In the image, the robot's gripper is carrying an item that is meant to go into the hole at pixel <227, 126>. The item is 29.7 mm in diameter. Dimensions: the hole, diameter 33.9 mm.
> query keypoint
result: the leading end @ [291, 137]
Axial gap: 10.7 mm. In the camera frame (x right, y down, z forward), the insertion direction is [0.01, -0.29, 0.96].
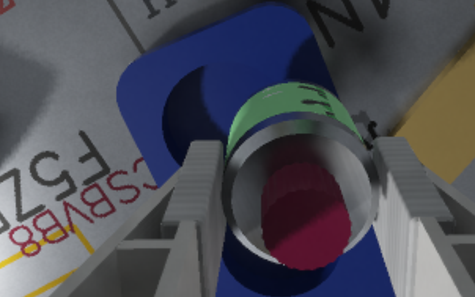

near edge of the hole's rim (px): [227, 61]
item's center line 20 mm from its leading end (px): [296, 167]
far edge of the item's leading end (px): [289, 186]
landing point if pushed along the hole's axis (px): [289, 124]
